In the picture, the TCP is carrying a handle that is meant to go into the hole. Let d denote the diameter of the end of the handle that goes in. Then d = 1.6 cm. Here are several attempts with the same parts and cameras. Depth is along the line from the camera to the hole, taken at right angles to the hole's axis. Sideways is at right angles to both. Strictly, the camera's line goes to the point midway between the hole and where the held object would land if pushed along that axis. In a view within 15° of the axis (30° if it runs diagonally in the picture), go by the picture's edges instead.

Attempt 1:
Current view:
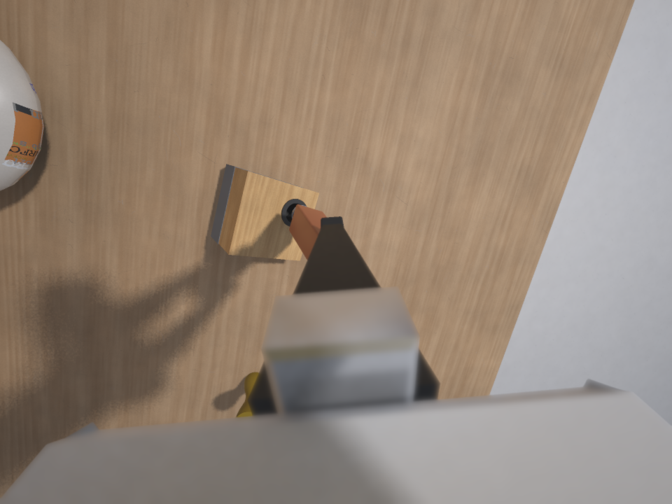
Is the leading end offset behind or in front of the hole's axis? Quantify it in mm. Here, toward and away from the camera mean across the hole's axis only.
behind, 1 mm
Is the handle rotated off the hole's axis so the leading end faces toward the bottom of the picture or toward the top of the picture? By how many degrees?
up, 8°
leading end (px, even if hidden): (301, 214)
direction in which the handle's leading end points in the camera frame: [-0.28, -0.34, 0.90]

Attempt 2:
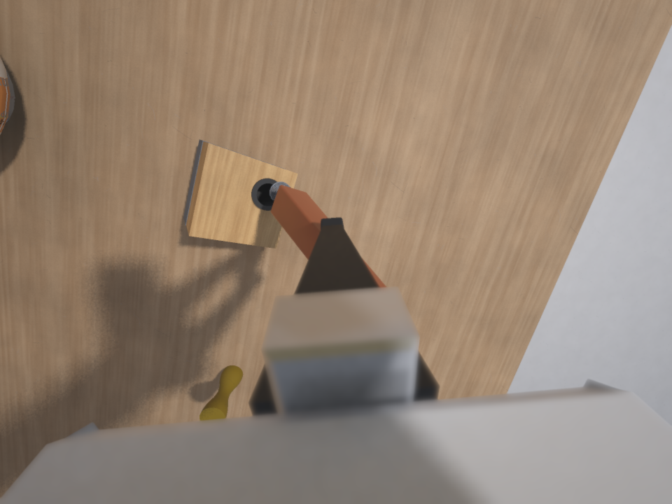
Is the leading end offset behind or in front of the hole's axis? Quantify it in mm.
behind, 6 mm
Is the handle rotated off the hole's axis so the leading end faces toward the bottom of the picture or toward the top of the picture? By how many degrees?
up, 10°
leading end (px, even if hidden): (280, 191)
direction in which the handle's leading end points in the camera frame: [-0.44, -0.50, 0.74]

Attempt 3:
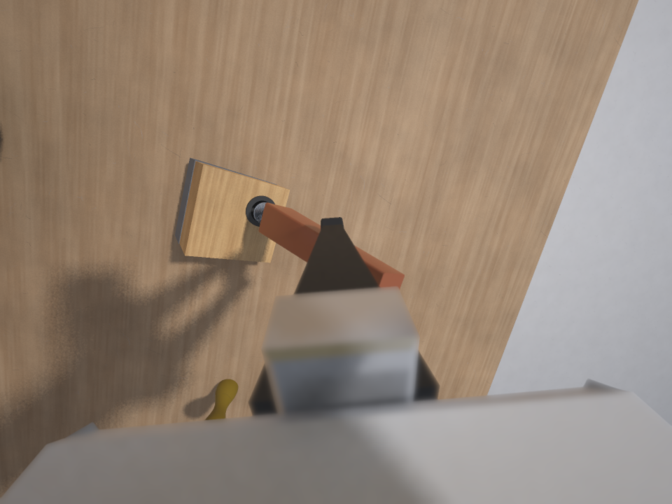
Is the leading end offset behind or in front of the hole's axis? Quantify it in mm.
0 mm
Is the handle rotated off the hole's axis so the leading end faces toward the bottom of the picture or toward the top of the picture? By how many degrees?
0°
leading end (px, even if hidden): (263, 212)
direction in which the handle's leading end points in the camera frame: [-0.59, -0.33, 0.74]

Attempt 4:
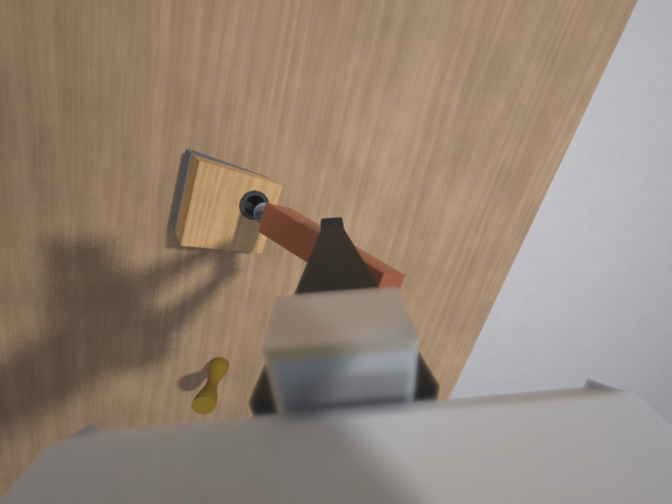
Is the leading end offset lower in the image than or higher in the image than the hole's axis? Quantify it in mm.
0 mm
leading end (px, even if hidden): (263, 212)
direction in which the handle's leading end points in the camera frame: [-0.59, -0.33, 0.74]
